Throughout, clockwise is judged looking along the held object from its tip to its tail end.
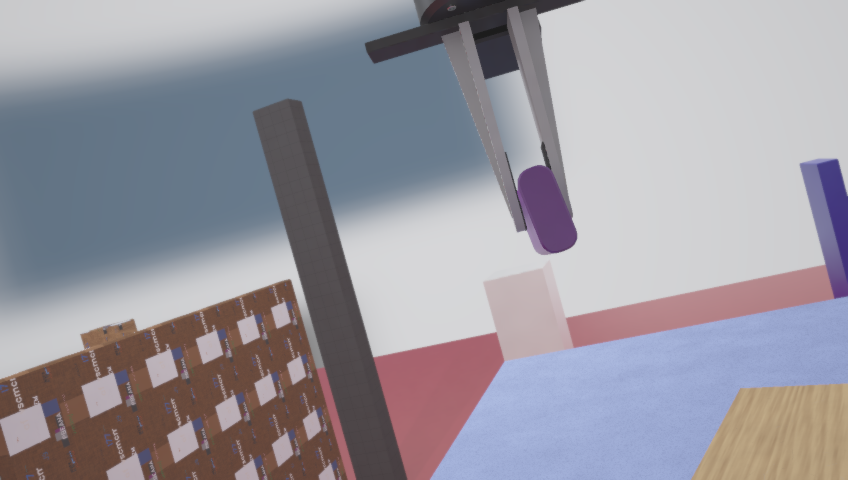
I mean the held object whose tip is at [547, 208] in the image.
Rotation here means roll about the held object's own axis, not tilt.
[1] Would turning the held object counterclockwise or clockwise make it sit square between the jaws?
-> Clockwise
